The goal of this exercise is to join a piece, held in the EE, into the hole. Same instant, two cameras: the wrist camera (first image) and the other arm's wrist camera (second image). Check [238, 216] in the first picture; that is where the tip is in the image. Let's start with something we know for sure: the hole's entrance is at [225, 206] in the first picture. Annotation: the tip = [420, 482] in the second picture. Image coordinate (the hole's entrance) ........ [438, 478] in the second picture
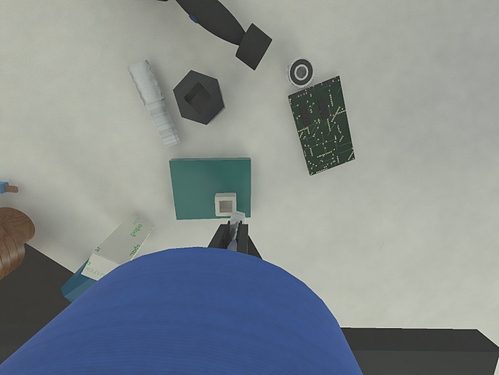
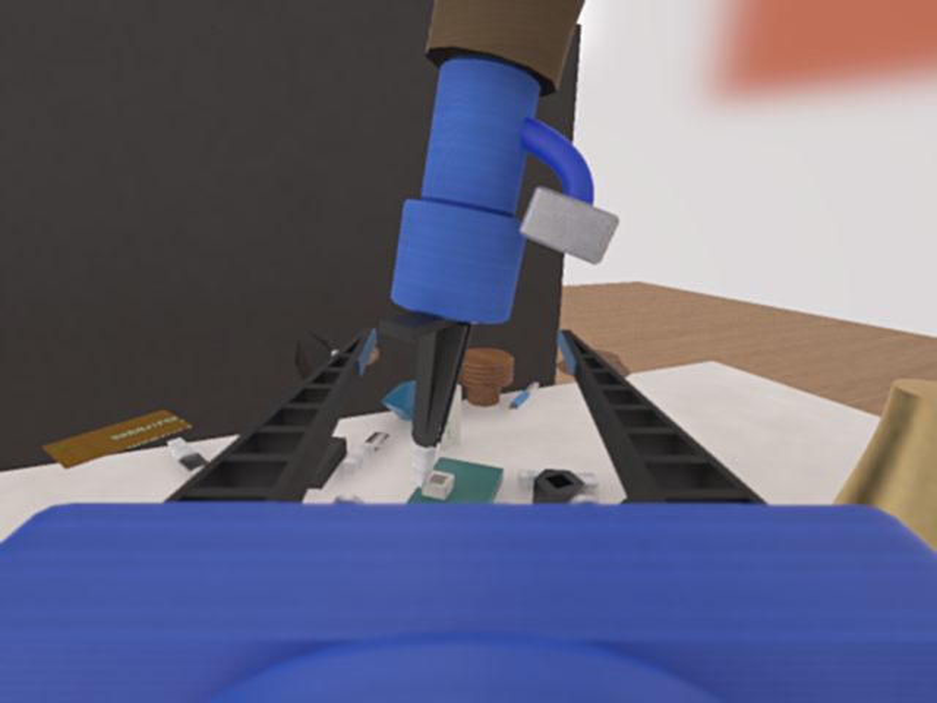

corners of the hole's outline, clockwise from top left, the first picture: [218, 200], [232, 200], [232, 212], [219, 212]
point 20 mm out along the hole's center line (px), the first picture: [224, 219]
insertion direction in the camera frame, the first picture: [-0.08, -0.33, 0.94]
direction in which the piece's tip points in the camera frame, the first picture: [0.02, -0.19, 0.98]
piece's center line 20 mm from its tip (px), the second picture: [425, 453]
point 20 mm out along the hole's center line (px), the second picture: [437, 450]
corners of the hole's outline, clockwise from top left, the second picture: [433, 473], [448, 476], [442, 484], [427, 481]
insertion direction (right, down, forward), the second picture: [-0.01, 0.96, 0.29]
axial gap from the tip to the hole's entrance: 1.2 mm
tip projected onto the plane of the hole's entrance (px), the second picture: [420, 484]
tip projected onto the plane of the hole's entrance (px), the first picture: [238, 216]
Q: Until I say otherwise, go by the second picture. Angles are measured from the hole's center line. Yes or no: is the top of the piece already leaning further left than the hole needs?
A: no
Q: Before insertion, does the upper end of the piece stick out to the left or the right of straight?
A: right
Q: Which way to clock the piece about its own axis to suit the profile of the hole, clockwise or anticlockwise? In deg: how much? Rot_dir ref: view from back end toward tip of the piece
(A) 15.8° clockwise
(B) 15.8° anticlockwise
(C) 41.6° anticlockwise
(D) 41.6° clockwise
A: B
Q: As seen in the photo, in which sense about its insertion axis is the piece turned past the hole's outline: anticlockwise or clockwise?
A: clockwise
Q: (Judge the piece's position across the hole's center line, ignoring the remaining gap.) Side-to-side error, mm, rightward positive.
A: -11.2 mm
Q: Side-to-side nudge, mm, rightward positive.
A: 11.2 mm
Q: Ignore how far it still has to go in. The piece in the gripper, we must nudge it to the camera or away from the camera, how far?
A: Away from the camera, 5.2 mm.
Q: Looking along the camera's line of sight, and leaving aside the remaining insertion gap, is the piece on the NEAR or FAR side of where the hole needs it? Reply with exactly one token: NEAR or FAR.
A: NEAR
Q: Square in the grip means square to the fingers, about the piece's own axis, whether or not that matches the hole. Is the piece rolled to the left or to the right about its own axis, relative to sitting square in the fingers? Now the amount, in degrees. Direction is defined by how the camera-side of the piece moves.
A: left, 15.8°
